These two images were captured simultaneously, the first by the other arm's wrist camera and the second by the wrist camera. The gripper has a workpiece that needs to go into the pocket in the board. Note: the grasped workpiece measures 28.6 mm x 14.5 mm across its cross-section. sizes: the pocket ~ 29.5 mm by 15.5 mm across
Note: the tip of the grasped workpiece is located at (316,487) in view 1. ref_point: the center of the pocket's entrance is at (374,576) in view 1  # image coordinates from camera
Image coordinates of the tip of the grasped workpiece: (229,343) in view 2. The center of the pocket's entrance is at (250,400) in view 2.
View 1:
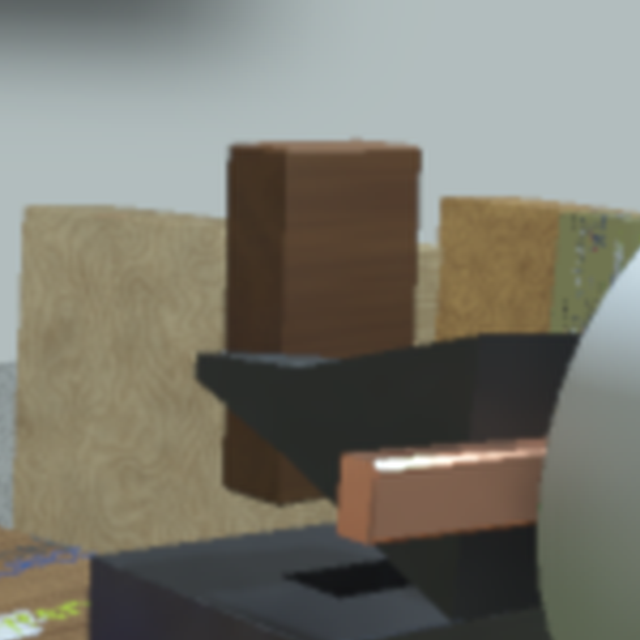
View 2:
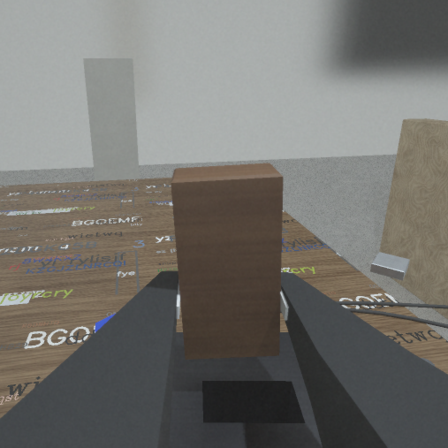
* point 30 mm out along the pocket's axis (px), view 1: (389,399)
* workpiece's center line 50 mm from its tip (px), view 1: (325,187)
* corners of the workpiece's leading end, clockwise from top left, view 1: (228,491), (351,468), (402,484), (279,507)
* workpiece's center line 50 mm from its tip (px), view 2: (225,195)
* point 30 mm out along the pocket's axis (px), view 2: (255,319)
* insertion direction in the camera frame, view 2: [0.01, 0.95, 0.32]
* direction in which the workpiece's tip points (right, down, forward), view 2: [0.06, 0.95, 0.32]
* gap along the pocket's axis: 0.014 m
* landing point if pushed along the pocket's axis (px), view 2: (228,376)
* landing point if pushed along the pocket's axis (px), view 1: (311,566)
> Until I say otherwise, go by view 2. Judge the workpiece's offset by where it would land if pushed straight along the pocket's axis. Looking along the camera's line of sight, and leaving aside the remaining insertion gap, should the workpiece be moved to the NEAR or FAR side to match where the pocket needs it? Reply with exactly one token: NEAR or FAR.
NEAR
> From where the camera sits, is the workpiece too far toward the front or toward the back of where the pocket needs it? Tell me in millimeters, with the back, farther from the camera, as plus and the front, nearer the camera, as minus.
+9 mm
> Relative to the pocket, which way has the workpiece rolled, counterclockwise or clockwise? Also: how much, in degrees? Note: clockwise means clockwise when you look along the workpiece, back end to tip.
0 degrees
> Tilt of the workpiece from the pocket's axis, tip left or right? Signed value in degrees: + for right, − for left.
3
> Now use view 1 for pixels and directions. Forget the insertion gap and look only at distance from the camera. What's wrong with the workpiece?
Too far from the camera.
